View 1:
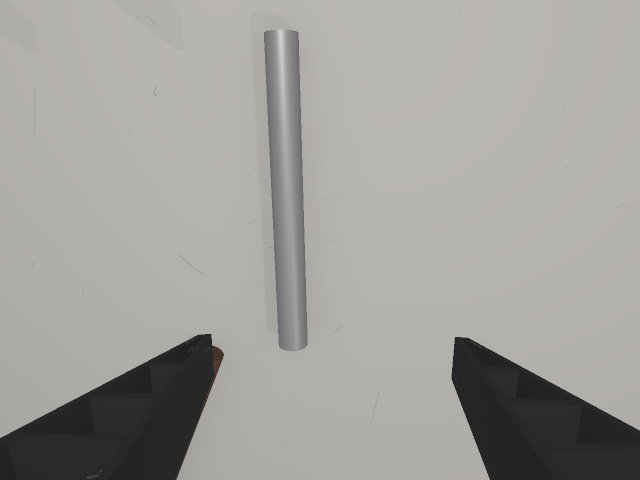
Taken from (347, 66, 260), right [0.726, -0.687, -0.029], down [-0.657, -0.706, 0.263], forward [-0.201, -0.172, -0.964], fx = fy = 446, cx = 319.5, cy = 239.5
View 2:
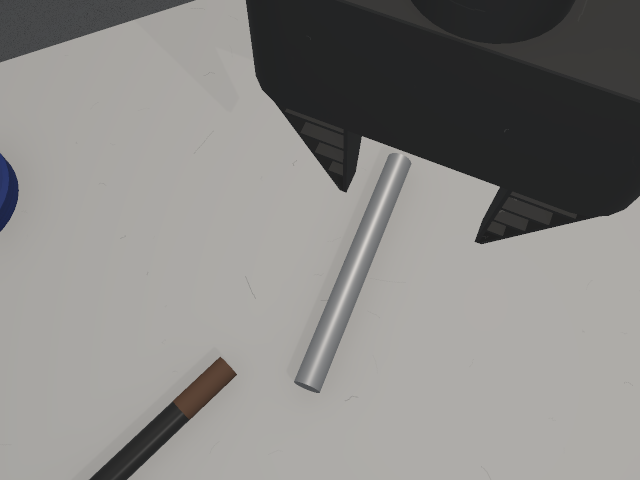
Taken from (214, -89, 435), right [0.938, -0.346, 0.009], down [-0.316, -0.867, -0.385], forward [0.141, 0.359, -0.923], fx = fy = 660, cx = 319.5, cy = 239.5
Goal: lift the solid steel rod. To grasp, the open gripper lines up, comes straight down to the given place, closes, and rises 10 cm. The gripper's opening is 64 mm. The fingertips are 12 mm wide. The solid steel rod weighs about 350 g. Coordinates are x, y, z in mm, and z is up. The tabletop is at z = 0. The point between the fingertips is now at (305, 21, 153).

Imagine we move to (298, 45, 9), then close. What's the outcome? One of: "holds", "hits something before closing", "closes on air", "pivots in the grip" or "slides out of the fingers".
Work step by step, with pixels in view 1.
Open fingertips: (240, 205) and (351, 205)
Their height above the table: 9 mm
Way in: clear.
The fingers overlap it by 9 mm from their tips.
Width at the pads: 18 mm
Once gripped, the pads press on it head-on.
Weight: about 350 g
Center of mass: (287, 202), 2 mm horizontally from the middle of where it's gripped
The pads can hold that.
Answer: holds

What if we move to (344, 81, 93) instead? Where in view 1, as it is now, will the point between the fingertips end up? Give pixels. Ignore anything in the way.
(298, 92)

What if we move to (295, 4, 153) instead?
(346, 418)

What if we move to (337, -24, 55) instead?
(445, 273)

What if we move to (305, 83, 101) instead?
(214, 166)

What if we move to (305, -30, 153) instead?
(454, 474)

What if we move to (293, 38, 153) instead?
(256, 341)

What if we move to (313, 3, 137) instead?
(392, 350)

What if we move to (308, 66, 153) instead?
(218, 229)
